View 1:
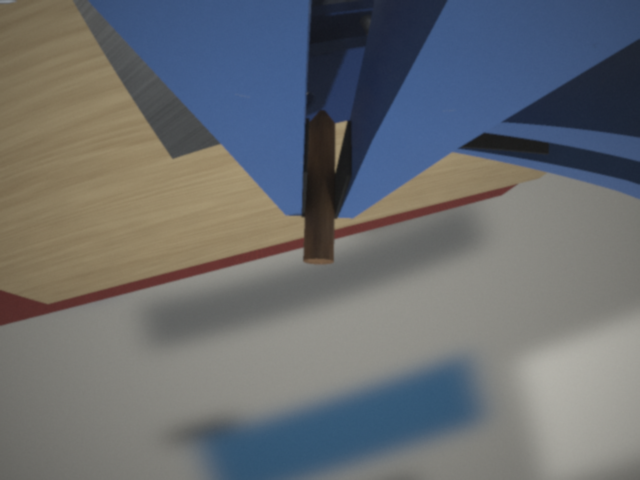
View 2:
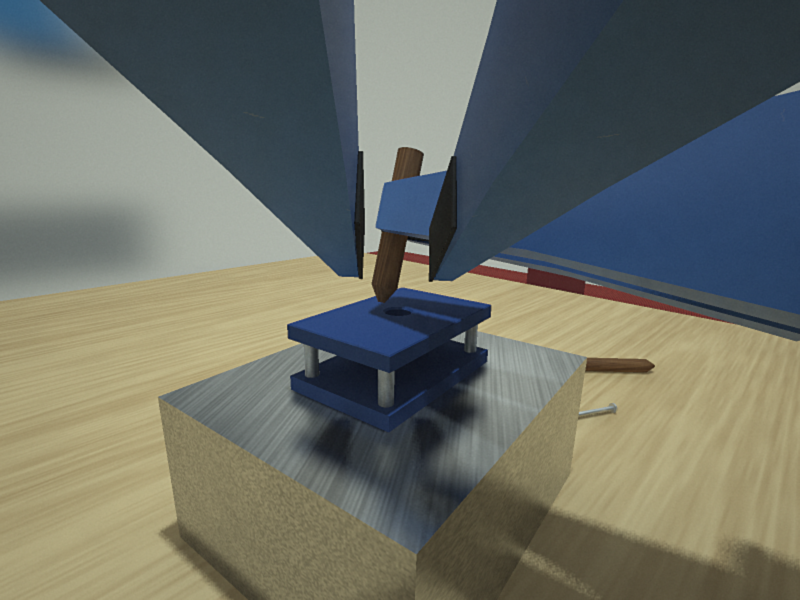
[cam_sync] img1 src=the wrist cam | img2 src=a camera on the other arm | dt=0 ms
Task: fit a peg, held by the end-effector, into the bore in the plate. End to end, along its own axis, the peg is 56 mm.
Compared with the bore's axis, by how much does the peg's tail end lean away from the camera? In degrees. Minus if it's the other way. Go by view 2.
15.7

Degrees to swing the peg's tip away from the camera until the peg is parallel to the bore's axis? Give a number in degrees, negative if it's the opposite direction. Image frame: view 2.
15.7

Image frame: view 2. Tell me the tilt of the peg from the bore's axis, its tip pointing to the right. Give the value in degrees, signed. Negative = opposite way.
-10.6

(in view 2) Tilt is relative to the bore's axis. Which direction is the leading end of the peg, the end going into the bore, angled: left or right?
left

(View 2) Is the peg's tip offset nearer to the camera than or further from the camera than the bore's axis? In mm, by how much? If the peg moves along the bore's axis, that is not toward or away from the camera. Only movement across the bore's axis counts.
4 mm nearer

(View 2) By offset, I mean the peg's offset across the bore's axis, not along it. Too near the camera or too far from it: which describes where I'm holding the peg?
Too near the camera.

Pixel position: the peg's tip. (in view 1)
[322, 111]

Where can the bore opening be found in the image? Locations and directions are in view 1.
[301, 102]

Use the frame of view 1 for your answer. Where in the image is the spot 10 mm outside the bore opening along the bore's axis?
[309, 123]

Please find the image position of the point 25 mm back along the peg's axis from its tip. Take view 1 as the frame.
[320, 172]

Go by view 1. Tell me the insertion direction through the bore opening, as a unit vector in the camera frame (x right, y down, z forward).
[-0.30, -0.92, 0.23]

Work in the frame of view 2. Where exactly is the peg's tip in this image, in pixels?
[381, 302]

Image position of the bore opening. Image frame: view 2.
[398, 311]

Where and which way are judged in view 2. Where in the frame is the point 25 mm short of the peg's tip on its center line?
[394, 235]

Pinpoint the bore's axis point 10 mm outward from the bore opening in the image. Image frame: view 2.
[398, 285]

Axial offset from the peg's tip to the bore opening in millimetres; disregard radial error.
4 mm

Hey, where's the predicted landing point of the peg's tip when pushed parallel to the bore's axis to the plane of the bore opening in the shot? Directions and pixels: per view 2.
[381, 314]

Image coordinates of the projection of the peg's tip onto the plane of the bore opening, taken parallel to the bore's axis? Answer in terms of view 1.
[318, 102]
